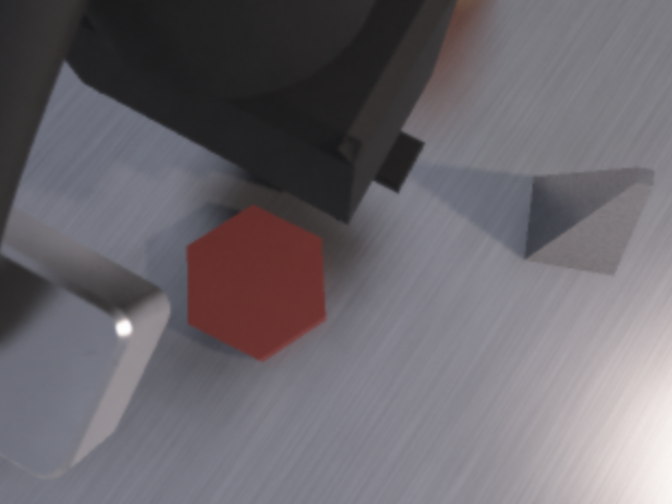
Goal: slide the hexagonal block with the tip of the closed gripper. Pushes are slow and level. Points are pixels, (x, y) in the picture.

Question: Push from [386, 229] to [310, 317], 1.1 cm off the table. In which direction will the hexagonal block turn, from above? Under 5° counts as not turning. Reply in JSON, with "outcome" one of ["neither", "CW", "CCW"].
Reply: {"outcome": "CW"}
